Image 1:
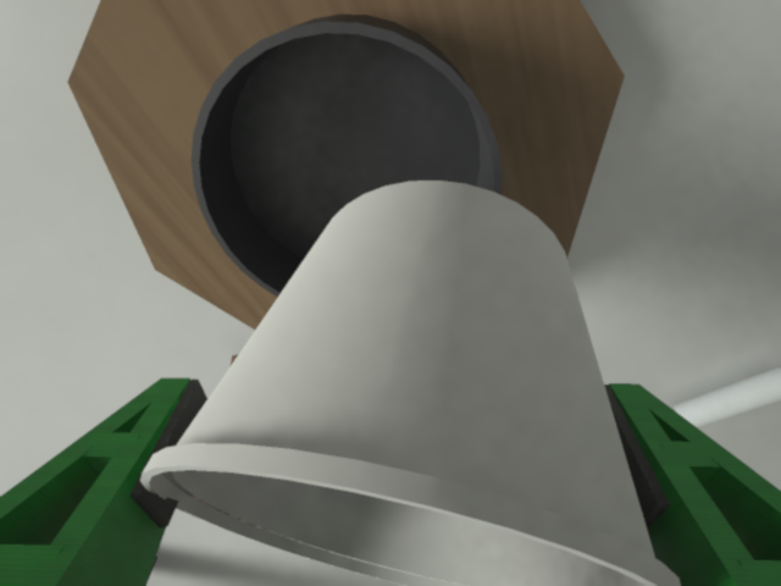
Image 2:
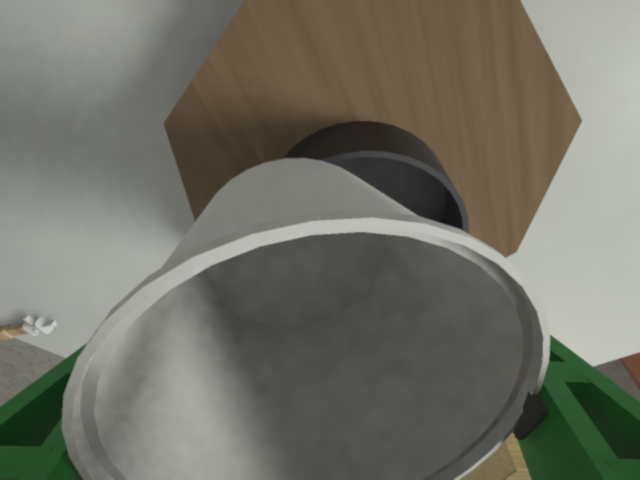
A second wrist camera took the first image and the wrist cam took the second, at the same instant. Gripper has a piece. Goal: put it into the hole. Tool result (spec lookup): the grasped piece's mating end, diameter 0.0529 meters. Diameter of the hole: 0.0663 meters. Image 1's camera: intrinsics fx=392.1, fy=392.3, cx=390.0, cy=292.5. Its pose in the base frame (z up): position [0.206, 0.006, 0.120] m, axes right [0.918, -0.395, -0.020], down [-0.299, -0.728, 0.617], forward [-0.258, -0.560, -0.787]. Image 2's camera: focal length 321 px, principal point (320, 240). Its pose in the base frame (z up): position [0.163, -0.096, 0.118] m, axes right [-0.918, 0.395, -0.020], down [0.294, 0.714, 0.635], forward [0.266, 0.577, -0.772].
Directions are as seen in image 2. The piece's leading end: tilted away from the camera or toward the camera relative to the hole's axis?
away
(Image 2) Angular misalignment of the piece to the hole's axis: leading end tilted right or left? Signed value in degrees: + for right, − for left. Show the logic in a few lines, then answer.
Leading end at (296, 253)
30 mm back along its center line: (311, 330)
If it were straight, that would be at (285, 351)
The difference has a component of 28.4 px right
At about 4.97 px/mm, that's 28.4 / 4.97 = 5.7 mm
Its rear end leans asin(5.7 / 30) = 11° that way, so its leading end points left
Answer: -11
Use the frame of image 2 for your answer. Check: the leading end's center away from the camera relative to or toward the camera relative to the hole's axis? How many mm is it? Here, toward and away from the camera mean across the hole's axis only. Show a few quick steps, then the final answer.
Image 2: leading end at (296, 253), hole at (360, 248)
Image 1: leading end at (436, 287), hole at (348, 204)
Let g be the gap along the axis, d the offset away from image 2's camera, and s the offset to the right in image 2
s ≈ -19.6 mm
In image 2 it looks -0.6 mm out along the axis: 0.66 g + 0.74 d + 0.1 s = -0.6
In image 1 it looks 12.1 mm out along the axis: 0.44 g - 0.85 d + 0.27 s = 12.1
Solving: g = 15.8 mm, d = -12.3 mm
Answer: toward, 12.3 mm
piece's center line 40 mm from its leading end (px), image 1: (402, 482)
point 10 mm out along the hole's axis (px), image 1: (343, 225)
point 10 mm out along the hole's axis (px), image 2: (363, 269)
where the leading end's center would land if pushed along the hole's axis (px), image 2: (300, 220)
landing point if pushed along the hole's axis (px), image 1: (431, 249)
